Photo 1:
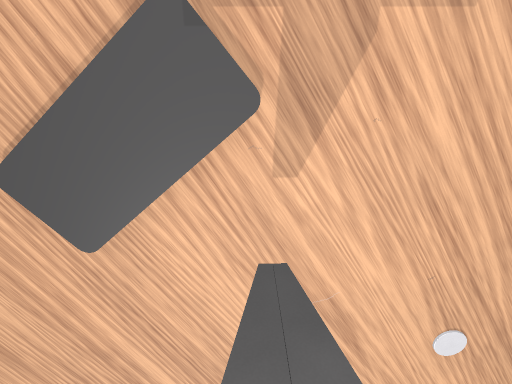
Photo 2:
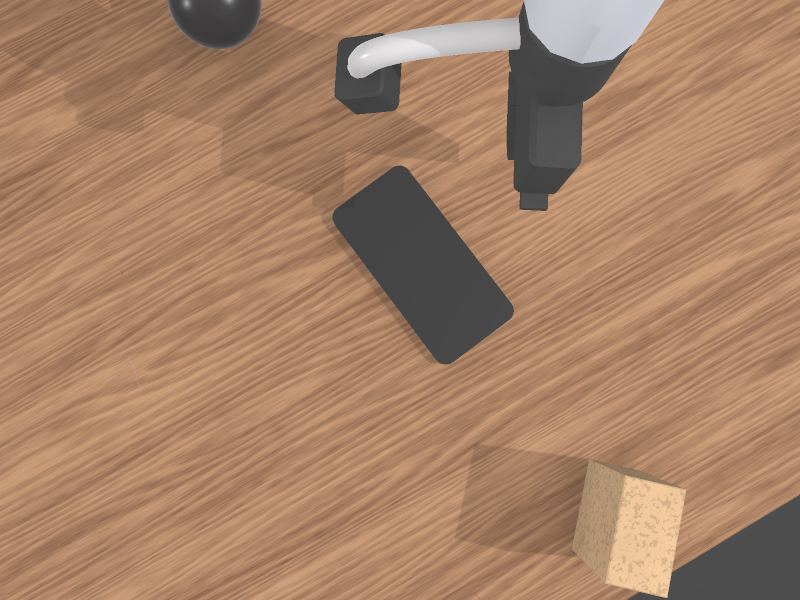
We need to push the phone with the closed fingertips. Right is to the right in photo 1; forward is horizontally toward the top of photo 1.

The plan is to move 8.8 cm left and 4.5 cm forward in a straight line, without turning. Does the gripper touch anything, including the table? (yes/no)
no
